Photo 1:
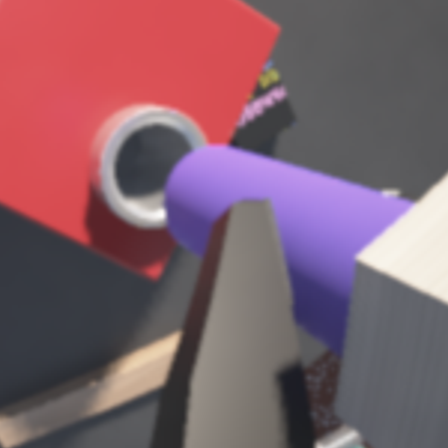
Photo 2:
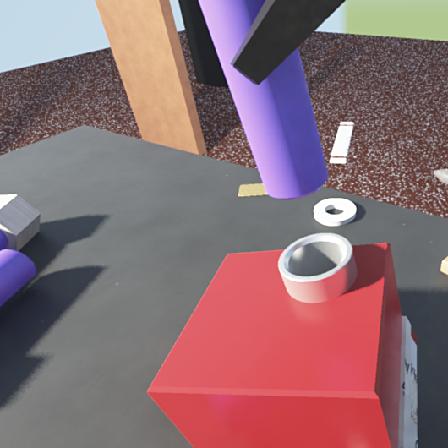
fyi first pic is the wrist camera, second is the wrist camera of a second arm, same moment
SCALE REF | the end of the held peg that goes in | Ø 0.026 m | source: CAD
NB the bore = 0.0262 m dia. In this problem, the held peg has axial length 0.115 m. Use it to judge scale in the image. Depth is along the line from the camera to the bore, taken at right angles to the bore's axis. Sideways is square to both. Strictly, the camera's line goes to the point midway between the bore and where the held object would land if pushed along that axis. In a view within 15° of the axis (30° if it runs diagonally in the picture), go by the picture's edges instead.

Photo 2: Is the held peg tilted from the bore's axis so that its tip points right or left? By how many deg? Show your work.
Tip at (298,185)
50 mm back along its center line: (259,53)
If it were straight, that would be at (259,53)
The difference has a component of 0.0 px right
At about 3.02 px/mm, that's 0.0 / 3.02 = 0.0 mm
Its rear end leans asin(0.0 / 50) = 0° that way
=> 0°
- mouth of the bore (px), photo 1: (157,168)
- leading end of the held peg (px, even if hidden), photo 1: (209,198)
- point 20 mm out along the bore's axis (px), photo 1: (184,180)
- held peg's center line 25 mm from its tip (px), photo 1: (257,221)
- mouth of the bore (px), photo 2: (314,255)
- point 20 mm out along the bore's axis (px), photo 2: (303,218)
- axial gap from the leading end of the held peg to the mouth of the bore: 35.3 mm
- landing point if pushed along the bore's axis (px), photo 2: (318,253)
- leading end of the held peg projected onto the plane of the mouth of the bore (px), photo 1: (158,174)
